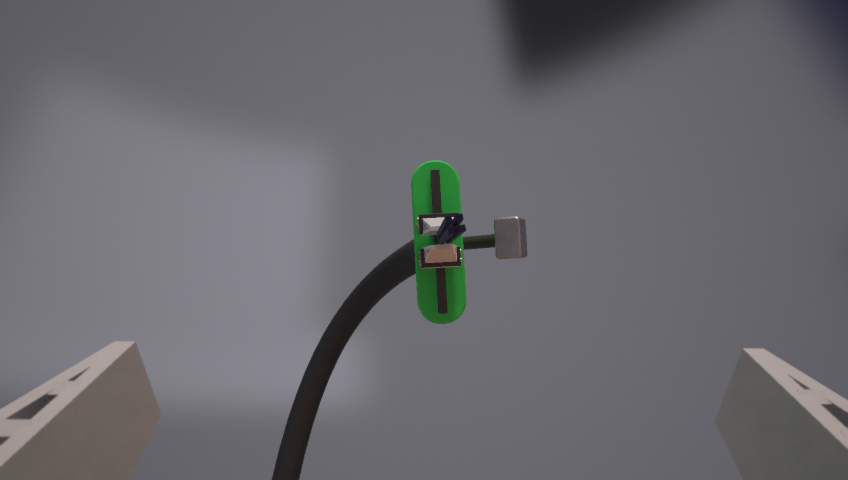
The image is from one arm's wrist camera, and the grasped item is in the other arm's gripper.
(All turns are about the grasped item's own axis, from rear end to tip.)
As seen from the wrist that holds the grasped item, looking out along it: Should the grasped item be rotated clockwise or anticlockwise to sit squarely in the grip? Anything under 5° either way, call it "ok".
anticlockwise
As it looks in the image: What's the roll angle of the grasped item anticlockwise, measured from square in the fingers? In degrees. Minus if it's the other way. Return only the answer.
9
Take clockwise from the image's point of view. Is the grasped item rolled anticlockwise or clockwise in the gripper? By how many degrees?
9° anticlockwise
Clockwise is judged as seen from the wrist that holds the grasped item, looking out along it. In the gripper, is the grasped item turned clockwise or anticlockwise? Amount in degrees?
9° clockwise
